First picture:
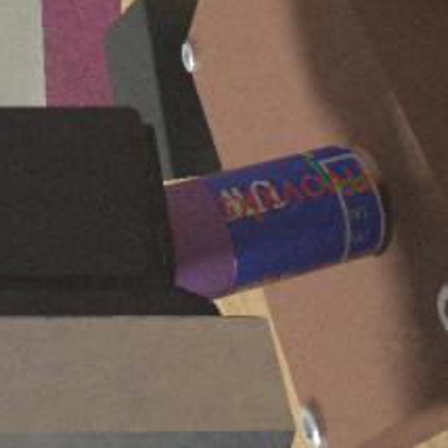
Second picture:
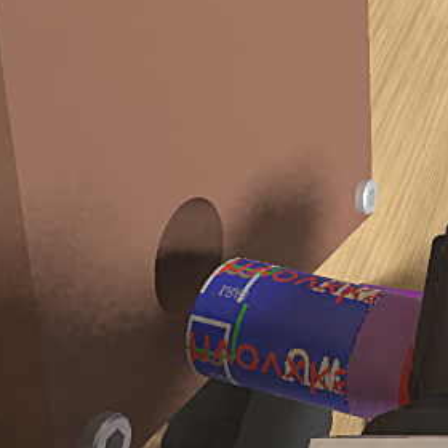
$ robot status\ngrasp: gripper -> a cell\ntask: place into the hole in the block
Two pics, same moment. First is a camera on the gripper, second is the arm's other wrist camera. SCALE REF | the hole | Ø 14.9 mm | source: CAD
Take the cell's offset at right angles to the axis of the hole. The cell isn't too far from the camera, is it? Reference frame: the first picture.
No, it isn't.
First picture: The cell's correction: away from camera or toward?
Away from the camera.
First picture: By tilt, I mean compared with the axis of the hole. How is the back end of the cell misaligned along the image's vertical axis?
Tilted down
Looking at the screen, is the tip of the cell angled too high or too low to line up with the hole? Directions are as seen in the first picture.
Too high
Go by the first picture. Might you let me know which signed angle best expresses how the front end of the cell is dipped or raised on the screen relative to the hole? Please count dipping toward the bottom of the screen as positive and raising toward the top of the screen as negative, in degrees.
-5°
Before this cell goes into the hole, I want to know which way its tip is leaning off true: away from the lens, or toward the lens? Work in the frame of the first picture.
Away from the lens
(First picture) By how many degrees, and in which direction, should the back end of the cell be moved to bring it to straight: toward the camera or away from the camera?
6°, away from the camera
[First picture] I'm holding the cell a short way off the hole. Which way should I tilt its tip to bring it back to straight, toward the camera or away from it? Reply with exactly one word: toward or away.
toward
